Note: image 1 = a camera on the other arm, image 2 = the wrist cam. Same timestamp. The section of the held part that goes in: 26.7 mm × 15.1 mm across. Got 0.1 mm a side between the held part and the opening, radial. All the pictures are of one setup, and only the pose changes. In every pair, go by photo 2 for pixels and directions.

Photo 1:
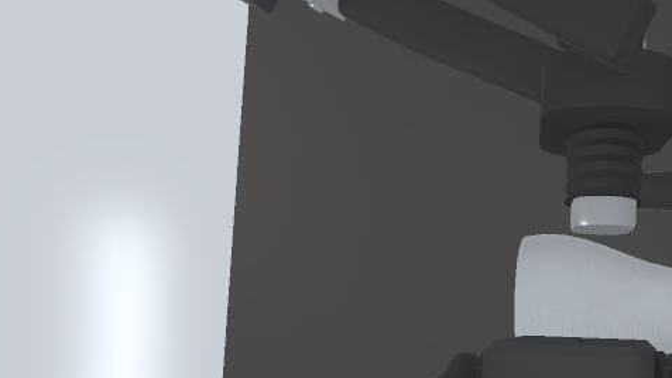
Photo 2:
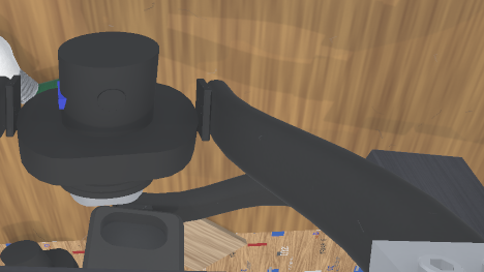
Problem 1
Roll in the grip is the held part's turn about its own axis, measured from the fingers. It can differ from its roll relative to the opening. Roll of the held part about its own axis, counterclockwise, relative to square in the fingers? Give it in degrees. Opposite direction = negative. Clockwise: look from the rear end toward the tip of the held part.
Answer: +7

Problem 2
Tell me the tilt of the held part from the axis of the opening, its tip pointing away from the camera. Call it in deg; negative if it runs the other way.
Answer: 0

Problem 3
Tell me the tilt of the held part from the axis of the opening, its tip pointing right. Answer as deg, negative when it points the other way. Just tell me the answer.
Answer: 0

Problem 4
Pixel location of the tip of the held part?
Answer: (106, 188)

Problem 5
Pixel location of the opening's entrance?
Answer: (133, 230)

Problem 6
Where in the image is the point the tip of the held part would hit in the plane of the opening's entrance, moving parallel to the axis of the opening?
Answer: (105, 233)

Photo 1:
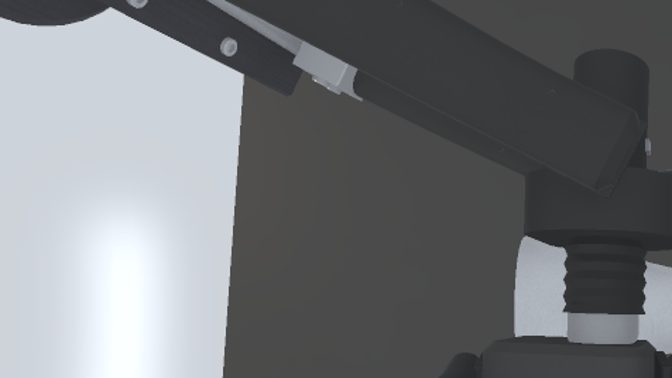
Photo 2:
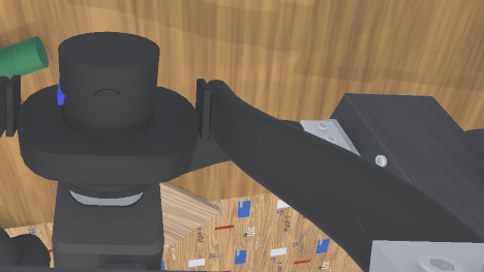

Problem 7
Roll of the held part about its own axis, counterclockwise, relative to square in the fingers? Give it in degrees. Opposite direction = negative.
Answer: 0

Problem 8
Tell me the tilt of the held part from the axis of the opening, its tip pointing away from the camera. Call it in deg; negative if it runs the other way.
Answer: 0

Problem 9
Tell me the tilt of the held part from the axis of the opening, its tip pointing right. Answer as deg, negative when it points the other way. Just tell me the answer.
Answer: 0

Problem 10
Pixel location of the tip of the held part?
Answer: (106, 188)

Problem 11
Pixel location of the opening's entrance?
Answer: (106, 188)

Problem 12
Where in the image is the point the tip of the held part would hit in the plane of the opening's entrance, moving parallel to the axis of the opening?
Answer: (106, 188)
